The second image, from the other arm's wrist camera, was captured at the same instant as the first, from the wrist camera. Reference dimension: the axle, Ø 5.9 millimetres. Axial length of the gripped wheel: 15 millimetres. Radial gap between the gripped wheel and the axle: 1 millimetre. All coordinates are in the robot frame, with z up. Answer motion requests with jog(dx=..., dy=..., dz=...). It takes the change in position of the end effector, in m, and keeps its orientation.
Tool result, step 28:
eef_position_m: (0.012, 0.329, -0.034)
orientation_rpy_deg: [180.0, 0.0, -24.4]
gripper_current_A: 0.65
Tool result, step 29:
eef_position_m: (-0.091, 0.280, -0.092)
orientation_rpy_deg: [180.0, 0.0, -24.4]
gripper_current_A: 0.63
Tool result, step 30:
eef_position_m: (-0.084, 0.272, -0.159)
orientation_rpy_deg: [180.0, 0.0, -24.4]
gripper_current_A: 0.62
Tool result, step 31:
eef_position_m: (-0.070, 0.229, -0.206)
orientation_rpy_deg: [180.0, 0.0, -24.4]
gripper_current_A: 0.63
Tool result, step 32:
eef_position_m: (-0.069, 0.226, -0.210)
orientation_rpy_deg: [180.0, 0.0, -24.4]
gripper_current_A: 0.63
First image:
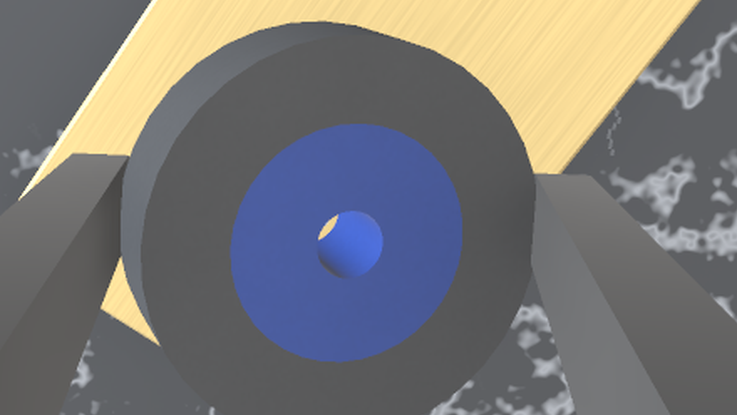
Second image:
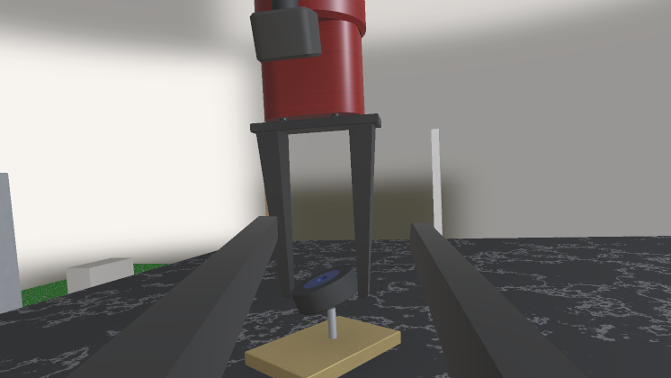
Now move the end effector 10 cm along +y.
jog(dx=0.000, dy=0.100, dz=0.000)
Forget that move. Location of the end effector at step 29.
(-0.091, 0.280, -0.092)
